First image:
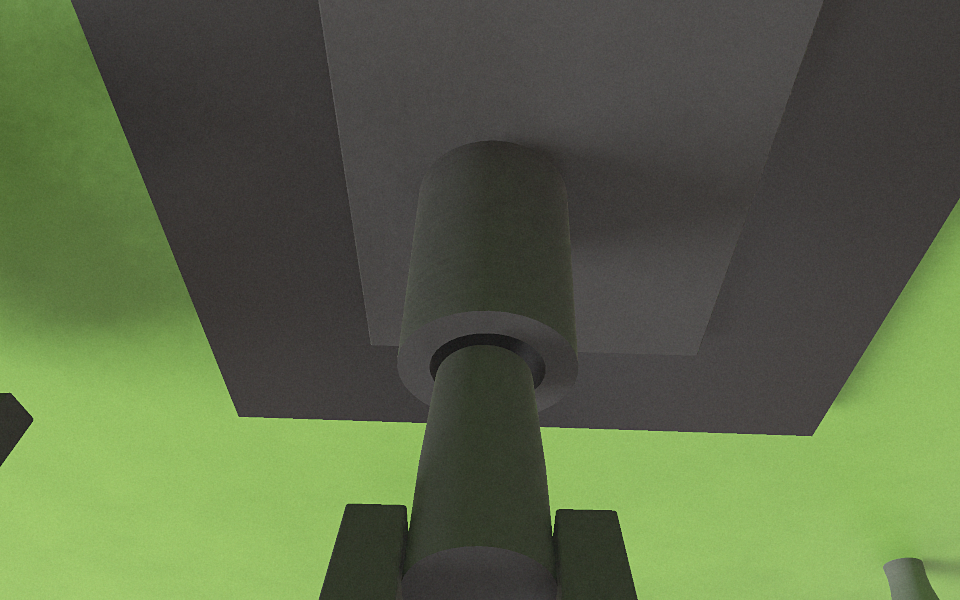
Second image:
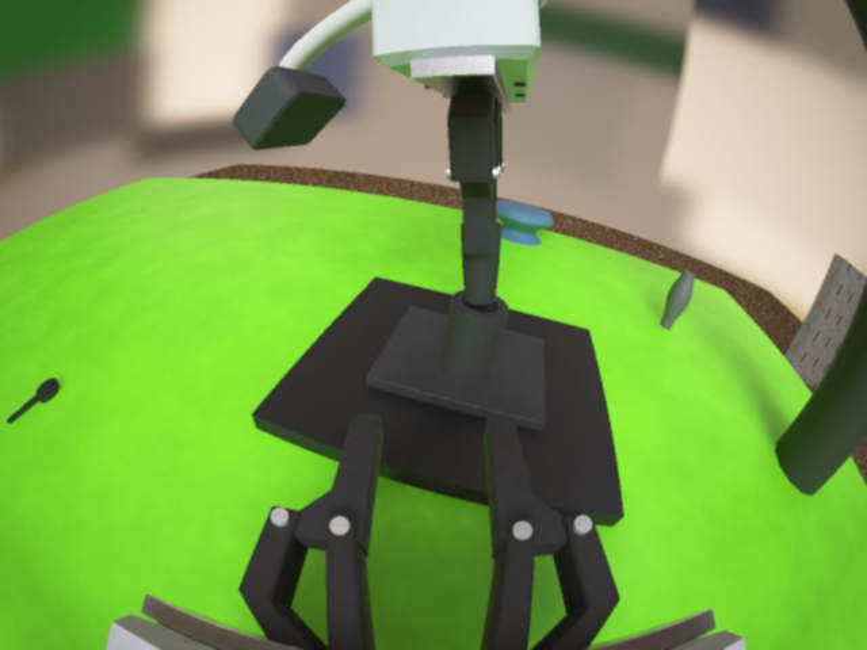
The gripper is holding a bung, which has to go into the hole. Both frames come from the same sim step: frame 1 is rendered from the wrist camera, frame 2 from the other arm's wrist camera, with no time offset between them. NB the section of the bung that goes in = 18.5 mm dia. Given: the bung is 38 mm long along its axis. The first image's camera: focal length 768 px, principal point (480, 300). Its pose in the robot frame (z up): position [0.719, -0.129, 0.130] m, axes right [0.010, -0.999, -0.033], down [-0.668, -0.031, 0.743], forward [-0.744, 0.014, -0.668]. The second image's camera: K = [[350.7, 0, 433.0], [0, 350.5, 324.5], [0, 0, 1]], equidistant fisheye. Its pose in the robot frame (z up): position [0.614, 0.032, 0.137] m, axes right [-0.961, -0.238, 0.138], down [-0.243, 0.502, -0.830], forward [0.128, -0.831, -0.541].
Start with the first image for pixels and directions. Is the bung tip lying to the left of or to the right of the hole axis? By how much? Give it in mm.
0.5 mm left

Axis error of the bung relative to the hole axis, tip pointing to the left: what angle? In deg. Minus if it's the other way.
1

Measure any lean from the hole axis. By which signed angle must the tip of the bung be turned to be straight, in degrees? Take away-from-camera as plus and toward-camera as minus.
-11°

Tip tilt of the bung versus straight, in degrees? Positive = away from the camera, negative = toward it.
+11°

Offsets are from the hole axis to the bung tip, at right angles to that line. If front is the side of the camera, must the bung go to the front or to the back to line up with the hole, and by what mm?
To the back, 0.9 mm.
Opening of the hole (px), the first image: (487, 370)
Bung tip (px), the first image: (484, 381)
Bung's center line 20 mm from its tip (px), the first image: (481, 478)
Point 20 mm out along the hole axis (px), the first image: (483, 477)
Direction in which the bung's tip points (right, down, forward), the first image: [0.02, -0.61, 0.79]
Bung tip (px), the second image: (480, 297)
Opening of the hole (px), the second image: (480, 302)
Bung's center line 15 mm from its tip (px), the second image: (480, 270)
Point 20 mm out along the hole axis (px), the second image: (488, 267)
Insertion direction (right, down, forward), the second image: [-0.14, 0.83, 0.54]
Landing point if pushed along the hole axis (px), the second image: (478, 302)
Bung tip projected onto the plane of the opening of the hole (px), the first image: (484, 367)
